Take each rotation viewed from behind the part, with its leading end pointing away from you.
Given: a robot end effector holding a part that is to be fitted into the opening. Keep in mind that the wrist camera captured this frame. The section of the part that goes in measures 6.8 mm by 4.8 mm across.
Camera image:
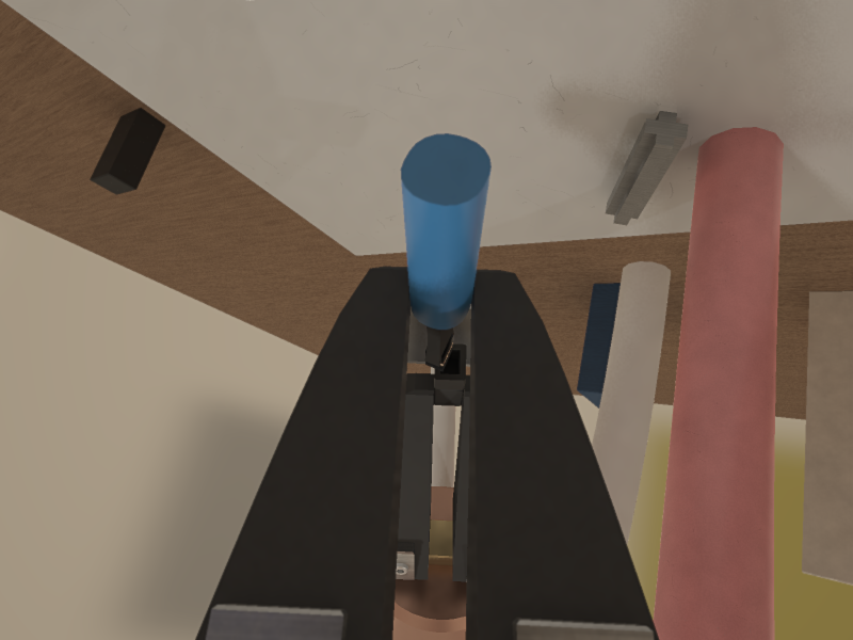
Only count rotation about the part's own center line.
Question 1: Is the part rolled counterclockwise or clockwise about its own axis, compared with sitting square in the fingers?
Clockwise
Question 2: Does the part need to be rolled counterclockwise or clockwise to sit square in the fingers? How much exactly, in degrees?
21° counterclockwise
